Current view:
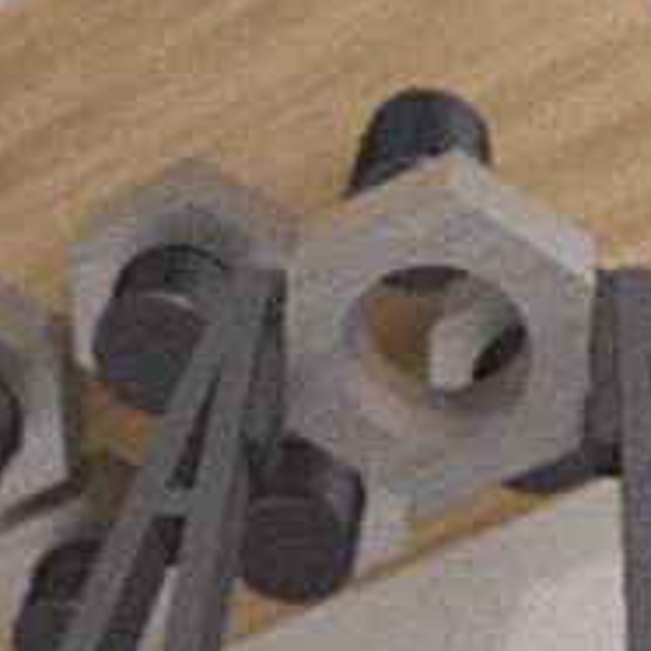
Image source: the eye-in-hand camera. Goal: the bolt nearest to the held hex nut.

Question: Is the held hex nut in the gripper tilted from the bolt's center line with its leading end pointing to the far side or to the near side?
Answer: far side
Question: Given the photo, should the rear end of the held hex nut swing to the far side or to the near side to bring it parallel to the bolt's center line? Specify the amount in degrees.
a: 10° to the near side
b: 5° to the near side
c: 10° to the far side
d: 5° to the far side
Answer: d
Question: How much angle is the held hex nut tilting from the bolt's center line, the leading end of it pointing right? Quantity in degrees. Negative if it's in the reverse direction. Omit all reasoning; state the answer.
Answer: 4
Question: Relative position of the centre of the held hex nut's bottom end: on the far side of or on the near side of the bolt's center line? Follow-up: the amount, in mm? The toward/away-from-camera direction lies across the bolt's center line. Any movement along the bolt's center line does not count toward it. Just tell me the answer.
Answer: near side, 1 mm
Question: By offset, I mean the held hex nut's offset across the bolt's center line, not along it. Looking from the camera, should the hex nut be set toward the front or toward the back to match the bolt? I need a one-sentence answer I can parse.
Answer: It should be set toward the back.
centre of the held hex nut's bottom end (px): (447, 303)
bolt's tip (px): (417, 227)
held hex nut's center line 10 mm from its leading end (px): (438, 341)
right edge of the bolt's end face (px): (485, 232)
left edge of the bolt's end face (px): (348, 222)
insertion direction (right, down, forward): [-0.04, -0.40, 0.92]
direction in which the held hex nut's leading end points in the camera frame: [0.01, -0.32, 0.95]
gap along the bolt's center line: 22 mm
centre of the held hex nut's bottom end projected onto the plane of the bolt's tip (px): (451, 218)
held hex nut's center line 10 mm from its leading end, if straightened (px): (445, 351)
